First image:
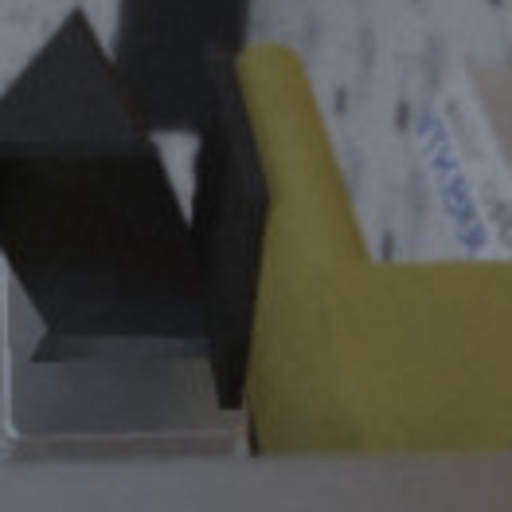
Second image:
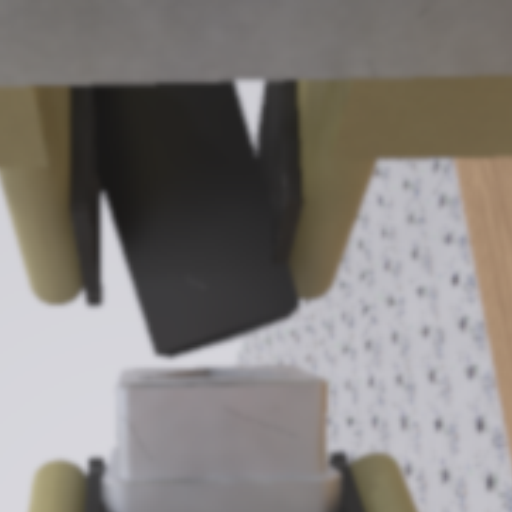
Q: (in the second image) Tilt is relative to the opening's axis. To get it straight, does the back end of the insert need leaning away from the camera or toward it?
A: Toward the camera

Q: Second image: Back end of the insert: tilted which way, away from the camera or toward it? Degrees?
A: Away from the camera, 4°

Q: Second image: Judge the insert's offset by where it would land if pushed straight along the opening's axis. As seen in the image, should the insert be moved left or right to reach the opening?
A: Left

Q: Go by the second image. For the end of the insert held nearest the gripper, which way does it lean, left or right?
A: left

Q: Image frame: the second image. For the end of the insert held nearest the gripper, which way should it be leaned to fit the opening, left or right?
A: right
